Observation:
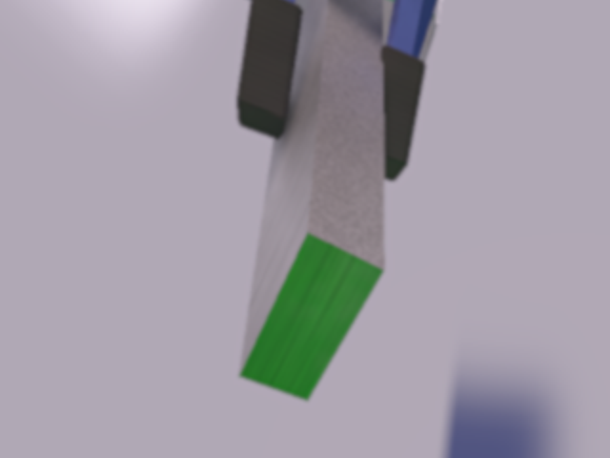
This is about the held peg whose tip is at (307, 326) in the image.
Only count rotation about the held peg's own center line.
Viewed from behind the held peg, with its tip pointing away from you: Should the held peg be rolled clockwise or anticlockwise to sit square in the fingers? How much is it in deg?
11.5° clockwise

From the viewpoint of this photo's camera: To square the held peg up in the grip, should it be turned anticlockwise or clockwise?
anticlockwise
